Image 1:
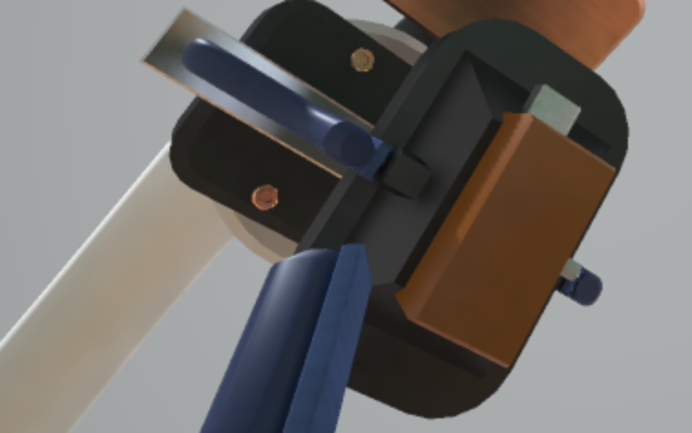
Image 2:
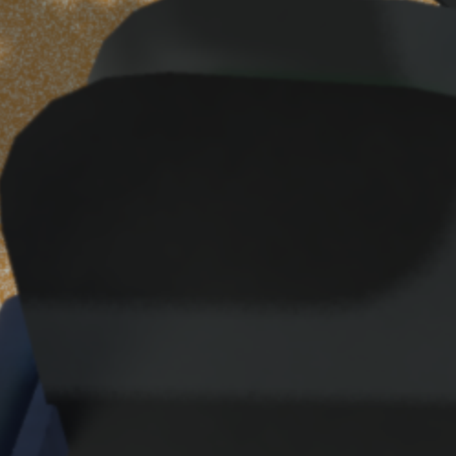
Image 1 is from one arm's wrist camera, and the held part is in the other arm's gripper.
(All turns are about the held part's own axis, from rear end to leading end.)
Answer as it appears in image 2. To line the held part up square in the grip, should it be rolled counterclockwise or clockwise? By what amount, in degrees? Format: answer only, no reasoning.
2° counterclockwise
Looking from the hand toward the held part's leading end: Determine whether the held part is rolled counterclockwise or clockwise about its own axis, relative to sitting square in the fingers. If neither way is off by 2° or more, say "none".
none
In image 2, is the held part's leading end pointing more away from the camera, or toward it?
Away
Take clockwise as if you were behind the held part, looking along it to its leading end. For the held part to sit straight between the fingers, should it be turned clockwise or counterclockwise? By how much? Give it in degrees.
2° counterclockwise
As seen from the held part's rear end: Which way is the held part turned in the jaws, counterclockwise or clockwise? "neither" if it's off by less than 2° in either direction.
neither
